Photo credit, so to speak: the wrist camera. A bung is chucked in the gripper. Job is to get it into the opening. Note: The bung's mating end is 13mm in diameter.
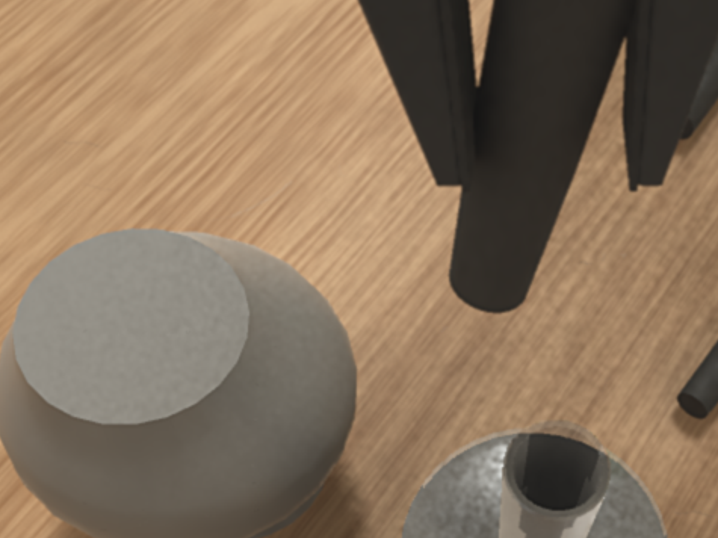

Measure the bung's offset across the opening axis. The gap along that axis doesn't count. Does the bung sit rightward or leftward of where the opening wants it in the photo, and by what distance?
Leftward, 12.5 mm
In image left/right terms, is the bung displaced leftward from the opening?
Yes
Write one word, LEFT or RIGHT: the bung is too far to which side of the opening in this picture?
LEFT
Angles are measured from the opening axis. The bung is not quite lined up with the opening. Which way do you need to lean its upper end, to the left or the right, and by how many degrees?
To the left, 9°
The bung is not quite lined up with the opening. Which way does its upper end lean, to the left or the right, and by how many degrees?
To the right, 9°
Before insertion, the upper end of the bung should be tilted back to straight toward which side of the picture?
Left
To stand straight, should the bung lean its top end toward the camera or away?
toward
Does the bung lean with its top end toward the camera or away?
away
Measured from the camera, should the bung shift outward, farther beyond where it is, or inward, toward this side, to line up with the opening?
Inward
